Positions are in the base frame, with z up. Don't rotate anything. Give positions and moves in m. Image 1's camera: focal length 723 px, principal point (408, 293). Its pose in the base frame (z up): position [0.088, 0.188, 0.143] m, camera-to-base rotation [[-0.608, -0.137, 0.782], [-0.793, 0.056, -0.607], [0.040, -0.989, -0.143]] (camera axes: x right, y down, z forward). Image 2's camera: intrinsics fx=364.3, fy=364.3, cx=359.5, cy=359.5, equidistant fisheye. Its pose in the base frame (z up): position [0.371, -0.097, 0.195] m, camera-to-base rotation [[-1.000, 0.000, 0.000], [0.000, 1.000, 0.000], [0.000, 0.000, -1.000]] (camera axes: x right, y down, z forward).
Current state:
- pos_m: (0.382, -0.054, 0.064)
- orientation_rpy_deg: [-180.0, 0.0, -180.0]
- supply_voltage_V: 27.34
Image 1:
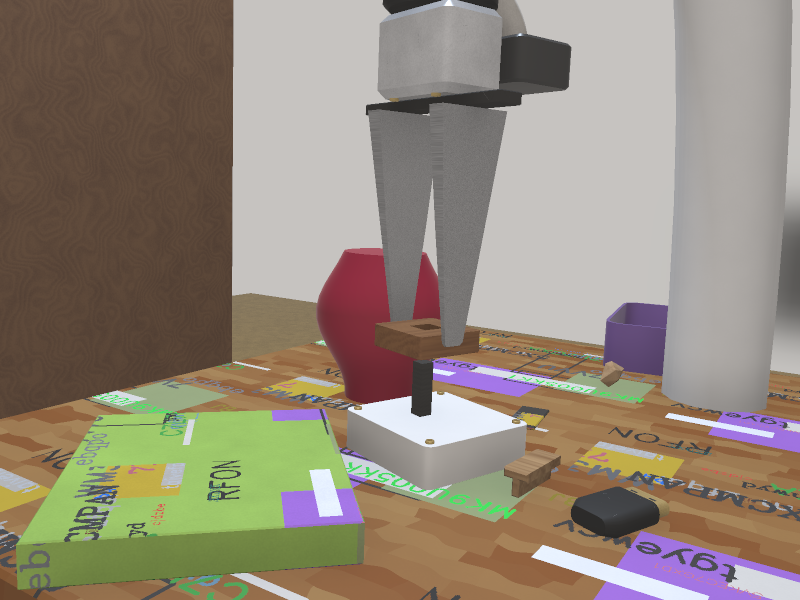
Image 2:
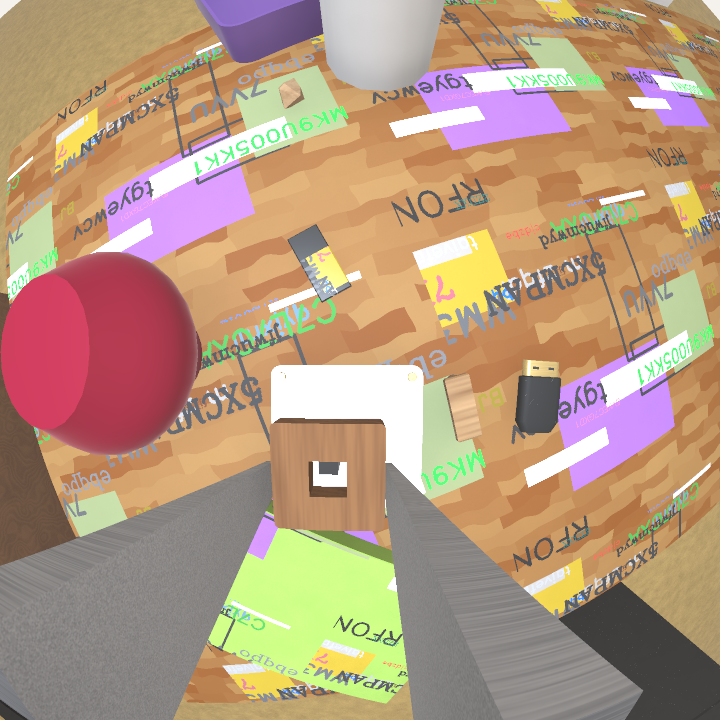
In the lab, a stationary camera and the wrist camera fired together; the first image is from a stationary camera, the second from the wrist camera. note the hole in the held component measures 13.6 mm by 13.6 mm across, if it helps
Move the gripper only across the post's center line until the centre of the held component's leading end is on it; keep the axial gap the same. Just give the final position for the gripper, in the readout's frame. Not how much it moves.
(0.383, -0.054, 0.064)
